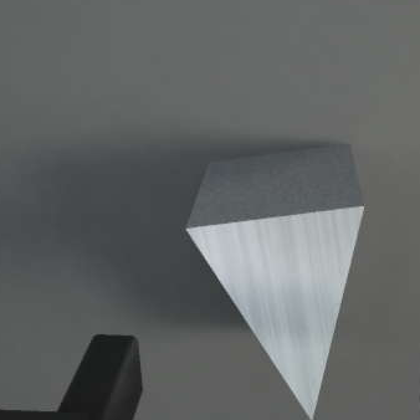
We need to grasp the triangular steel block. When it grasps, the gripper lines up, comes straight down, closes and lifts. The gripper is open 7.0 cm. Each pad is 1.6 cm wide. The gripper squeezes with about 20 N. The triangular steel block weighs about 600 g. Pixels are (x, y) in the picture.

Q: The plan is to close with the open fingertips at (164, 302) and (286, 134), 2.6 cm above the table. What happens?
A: It slips out of the fingers as they lift.
